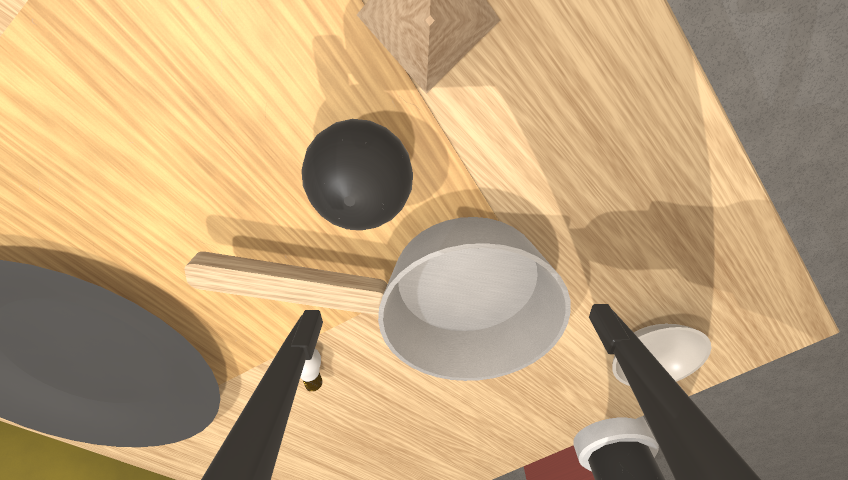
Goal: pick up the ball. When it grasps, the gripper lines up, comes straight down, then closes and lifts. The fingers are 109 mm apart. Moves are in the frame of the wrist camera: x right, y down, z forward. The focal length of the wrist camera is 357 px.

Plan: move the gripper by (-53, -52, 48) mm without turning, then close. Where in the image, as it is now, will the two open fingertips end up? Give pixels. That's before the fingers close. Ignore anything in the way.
(250, 201) and (450, 196)

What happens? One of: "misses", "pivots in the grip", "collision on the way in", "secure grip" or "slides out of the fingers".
slides out of the fingers
